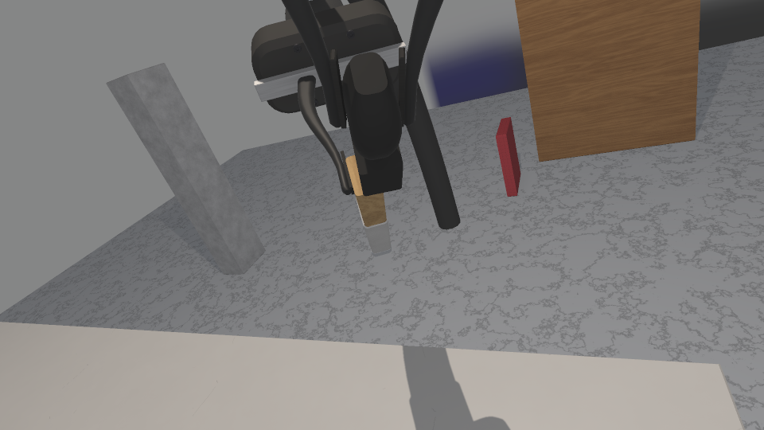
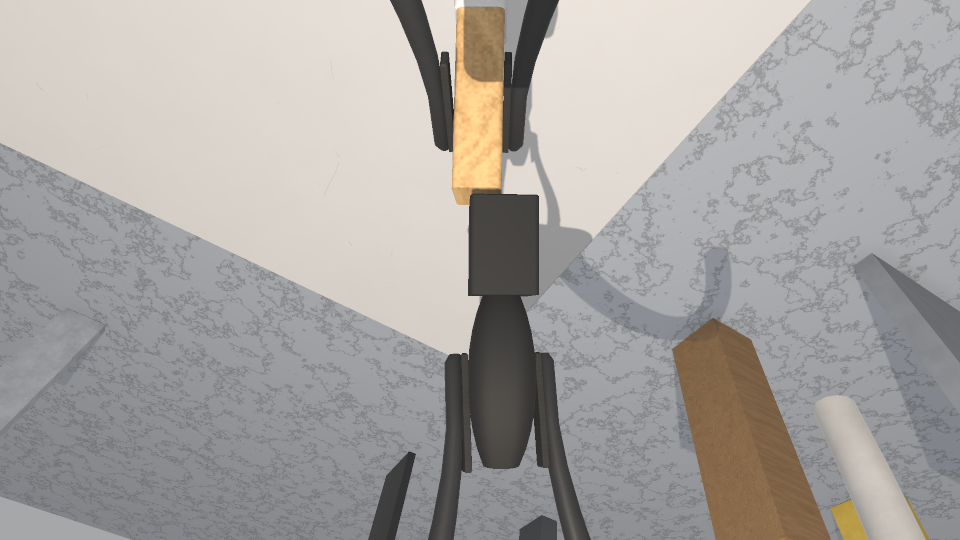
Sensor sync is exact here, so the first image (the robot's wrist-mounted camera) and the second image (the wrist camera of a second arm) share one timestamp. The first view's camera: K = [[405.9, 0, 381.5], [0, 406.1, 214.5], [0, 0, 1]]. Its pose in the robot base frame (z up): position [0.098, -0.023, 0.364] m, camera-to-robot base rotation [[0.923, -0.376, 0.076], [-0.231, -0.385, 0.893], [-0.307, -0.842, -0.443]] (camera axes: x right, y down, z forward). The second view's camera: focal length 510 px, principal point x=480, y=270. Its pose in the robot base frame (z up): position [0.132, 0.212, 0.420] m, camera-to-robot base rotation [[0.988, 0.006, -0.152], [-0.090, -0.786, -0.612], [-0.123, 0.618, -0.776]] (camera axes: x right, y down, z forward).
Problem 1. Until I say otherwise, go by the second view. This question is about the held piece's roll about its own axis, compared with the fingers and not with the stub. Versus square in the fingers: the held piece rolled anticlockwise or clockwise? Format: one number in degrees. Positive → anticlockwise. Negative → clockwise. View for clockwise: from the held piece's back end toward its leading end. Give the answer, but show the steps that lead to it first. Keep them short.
Across its leading end, its midline runs from x=469, y=203 to x=533, y=203
Square in the fingers, that would run from x=470, y=201 to x=531, y=205
So it's rolled about 11° anticlockwise
Final answer: +11
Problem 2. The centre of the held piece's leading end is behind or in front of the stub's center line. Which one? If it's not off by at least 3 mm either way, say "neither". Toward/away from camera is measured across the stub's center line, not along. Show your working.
The second view: leading end at x=501, y=203, stub at x=477, y=197
The first view: leading end at x=377, y=167, stub at x=363, y=173
Let g be the gap along the axis, d the offset away from the second view's camera, and s the offset to the right in the second view
s ≈ 6.3 mm
In the second view it looks 1.6 mm out along the axis: 0.97 g + 0.24 d - 0.01 s = 1.6
In the first view it looks 1.0 mm out along the axis: 0.41 g - 0.91 d + 0.04 s = 1.0
Solving: g = 1.7 mm, d = 0.0 mm
Final answer: neither
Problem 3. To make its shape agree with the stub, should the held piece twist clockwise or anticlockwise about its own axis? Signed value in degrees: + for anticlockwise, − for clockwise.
+4
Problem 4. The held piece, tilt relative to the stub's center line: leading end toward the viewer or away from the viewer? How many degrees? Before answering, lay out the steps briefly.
Leading end at x=501, y=203
50 mm back along its center line: x=500, y=395
If it were straight, that would be at x=497, y=396
The difference has a component of 1.0 px away from the viewer
At about 0.57 px/mm, that's 1.0 / 0.57 = 1.8 mm
Its back end leans asin(1.8 / 50) = 2° that way, so its leading end points toward the viewer
Final answer: toward, 2 degrees
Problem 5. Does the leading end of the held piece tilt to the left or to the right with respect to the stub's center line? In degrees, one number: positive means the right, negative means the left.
-1
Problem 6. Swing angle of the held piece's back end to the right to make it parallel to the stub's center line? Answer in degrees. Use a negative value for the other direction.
-1
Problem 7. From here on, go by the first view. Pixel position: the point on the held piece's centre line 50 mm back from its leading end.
x=371, y=105
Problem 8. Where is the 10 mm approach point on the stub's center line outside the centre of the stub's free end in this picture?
x=361, y=163
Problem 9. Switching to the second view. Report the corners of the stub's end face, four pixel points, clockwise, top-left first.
x=451, y=187, x=501, y=187, x=500, y=205, x=457, y=204
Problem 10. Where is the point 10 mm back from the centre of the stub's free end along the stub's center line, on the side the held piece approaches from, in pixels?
x=476, y=234
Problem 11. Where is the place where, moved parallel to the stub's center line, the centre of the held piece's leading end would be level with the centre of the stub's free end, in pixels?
x=501, y=197
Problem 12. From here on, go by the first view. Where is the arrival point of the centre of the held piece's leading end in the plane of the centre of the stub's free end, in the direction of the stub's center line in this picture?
x=377, y=169
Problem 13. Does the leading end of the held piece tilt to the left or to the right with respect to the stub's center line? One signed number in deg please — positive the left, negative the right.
+1
